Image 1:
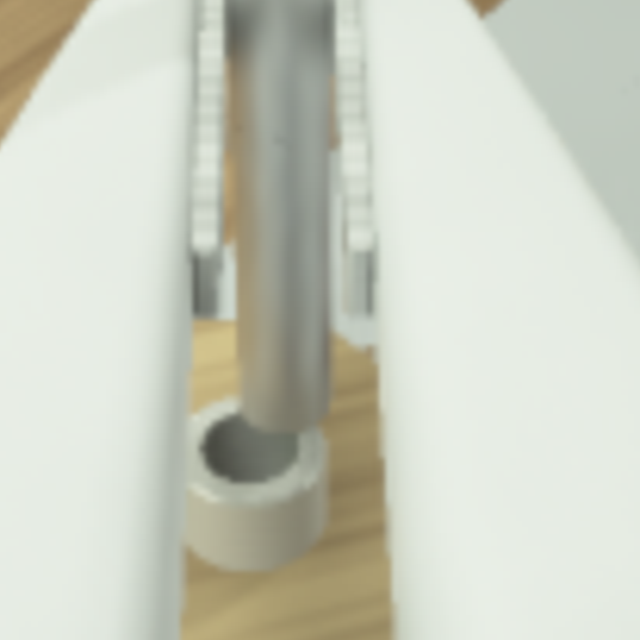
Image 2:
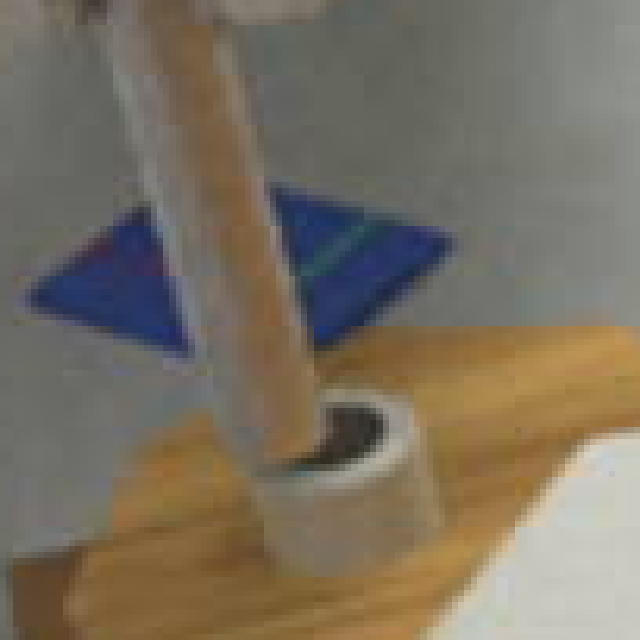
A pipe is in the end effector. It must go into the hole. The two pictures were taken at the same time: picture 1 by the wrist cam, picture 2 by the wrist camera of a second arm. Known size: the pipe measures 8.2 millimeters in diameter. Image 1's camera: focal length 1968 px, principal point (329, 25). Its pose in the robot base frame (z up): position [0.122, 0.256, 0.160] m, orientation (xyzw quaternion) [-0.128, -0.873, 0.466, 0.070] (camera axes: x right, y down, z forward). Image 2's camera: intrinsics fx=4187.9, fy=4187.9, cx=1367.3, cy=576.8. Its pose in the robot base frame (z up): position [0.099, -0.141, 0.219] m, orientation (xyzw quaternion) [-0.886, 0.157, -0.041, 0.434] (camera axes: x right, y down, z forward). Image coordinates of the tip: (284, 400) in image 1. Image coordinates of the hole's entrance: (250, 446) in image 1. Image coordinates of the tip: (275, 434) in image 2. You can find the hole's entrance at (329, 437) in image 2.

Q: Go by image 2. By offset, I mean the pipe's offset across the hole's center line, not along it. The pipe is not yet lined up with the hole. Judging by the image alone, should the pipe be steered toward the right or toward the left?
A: Toward the right

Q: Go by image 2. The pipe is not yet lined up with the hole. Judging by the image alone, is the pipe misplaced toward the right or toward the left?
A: Toward the left

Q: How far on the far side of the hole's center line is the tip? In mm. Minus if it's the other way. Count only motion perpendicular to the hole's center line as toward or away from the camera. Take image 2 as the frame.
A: -1.8

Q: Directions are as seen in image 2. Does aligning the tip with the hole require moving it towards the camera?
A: No
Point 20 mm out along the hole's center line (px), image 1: (245, 273)
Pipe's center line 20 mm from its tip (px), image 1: (282, 225)
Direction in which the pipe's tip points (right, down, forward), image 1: [0.00, 0.83, 0.56]
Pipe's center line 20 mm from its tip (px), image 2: (213, 214)
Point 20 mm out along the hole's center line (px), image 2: (270, 221)
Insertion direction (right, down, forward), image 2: [0.06, 0.78, 0.62]
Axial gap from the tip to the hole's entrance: 2.7 mm
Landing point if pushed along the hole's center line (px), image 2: (283, 462)
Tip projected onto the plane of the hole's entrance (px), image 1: (285, 423)
